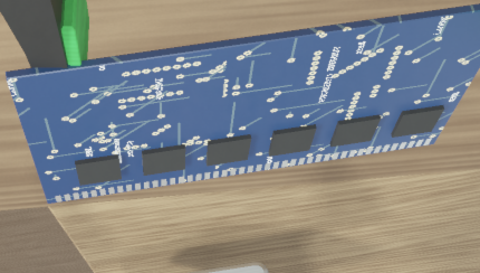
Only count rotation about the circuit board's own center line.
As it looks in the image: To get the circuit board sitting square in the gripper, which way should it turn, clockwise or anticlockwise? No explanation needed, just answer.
Clockwise

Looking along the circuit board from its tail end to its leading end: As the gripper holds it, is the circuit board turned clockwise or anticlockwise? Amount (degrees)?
11° anticlockwise

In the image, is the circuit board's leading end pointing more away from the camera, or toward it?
Away

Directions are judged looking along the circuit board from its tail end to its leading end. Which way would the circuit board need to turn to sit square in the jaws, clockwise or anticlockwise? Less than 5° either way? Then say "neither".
Clockwise
